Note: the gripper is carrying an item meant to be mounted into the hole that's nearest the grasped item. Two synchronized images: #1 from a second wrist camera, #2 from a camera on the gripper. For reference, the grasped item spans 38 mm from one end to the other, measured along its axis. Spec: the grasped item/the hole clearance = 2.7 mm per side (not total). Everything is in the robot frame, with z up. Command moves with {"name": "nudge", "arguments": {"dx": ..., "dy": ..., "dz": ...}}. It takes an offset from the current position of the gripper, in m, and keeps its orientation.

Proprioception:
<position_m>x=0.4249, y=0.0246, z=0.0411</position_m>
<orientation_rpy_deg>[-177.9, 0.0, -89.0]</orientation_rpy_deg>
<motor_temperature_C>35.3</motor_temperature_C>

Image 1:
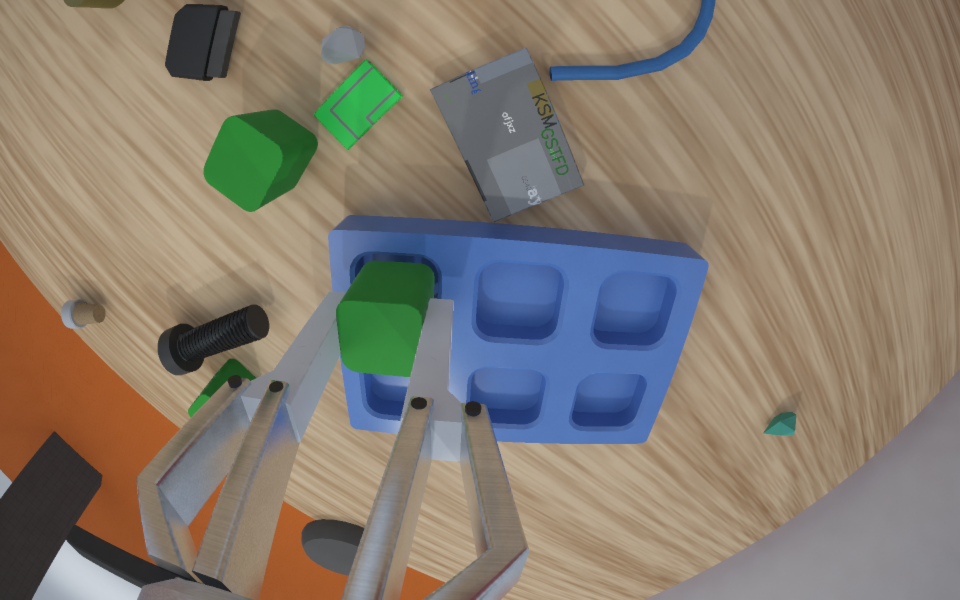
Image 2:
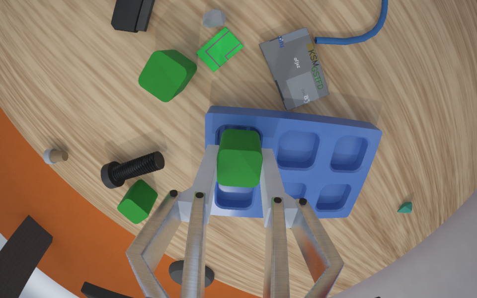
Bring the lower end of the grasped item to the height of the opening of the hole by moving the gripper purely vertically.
{"name": "nudge", "arguments": {"dx": 0.0000, "dy": 0.0000, "dz": -0.0002}}
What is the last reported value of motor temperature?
35.3 C
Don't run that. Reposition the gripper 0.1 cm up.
{"name": "nudge", "arguments": {"dx": 0.0000, "dy": 0.0000, "dz": 0.0010}}
